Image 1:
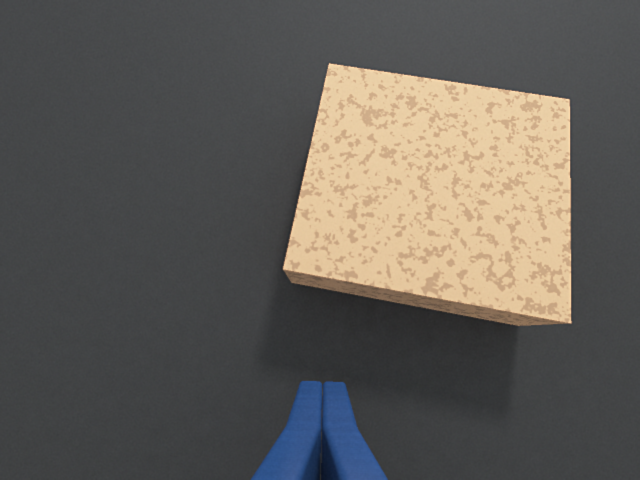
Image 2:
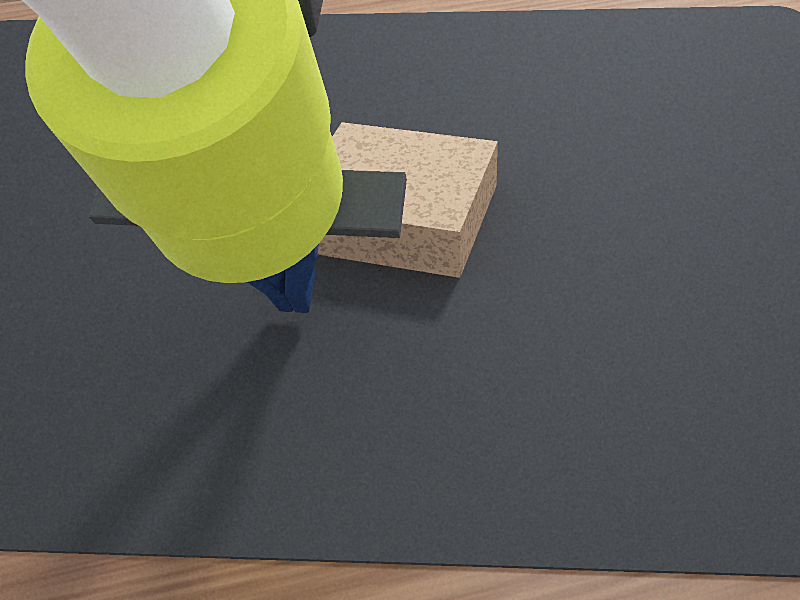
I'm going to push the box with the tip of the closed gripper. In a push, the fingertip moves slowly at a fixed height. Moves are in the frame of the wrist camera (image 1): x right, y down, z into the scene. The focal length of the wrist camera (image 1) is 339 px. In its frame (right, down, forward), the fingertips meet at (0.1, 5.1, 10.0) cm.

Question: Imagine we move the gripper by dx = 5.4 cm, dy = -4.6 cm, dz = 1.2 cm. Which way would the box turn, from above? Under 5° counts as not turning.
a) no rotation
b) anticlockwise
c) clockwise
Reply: b
